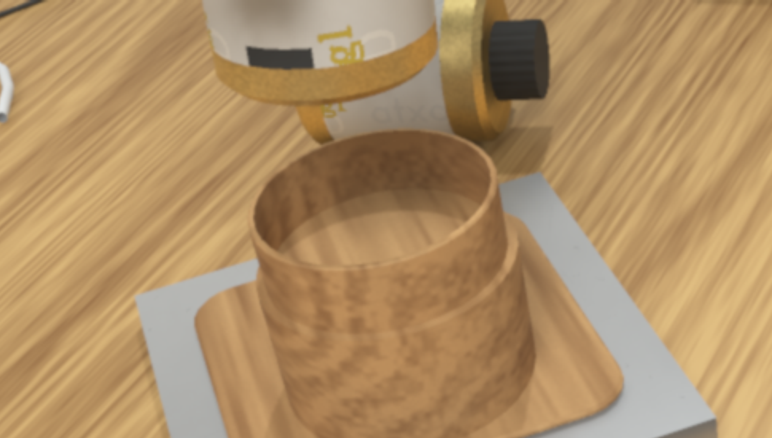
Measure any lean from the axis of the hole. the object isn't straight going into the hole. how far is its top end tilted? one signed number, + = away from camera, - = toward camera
+5°
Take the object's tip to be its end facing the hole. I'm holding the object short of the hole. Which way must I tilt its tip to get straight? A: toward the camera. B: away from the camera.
B
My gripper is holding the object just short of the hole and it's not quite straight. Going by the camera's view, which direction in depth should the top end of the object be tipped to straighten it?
Toward the camera
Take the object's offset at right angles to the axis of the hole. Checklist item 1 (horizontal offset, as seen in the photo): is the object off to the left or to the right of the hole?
Left
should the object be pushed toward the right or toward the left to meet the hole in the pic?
toward the right
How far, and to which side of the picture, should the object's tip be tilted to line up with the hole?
5° to the right
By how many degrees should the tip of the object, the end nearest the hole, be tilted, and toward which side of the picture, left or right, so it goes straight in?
5° to the right
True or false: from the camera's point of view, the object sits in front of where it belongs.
False
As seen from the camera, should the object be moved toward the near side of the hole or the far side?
near
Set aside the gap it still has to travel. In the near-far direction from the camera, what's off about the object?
It's too far from the camera.
